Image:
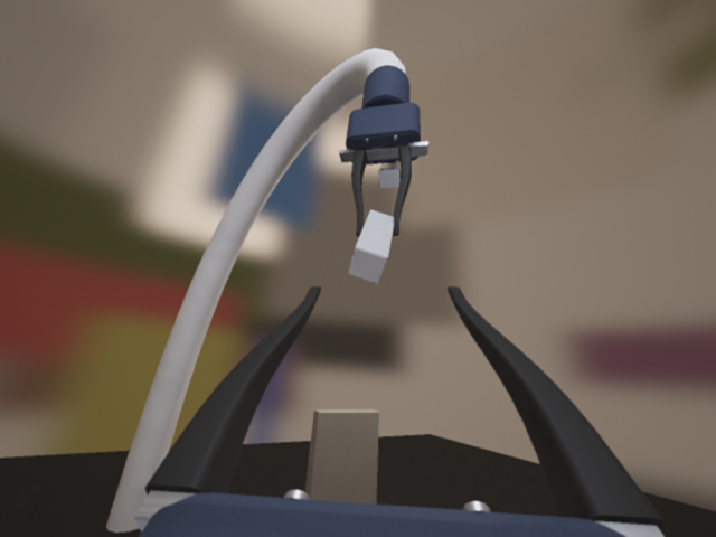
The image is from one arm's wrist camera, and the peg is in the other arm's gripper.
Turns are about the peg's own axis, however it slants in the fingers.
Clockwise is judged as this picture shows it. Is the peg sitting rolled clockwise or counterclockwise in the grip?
clockwise
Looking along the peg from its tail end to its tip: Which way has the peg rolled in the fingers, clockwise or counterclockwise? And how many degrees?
counterclockwise, 22°
